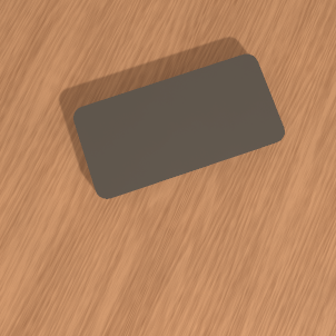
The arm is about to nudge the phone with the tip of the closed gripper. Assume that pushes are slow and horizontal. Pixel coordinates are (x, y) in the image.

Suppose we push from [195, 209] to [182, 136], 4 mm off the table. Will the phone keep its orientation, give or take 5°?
Yes.
